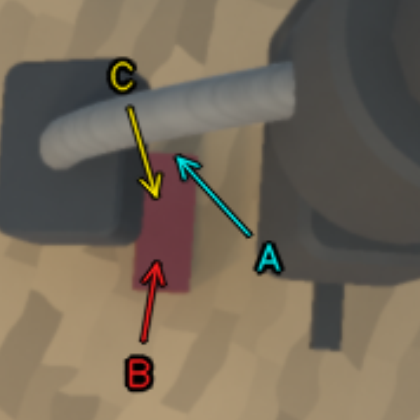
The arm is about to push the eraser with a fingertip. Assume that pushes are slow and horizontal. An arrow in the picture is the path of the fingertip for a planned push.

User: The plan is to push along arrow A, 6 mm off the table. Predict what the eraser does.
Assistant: It slides, and turns counterclockwise by about 20° (seen from above).
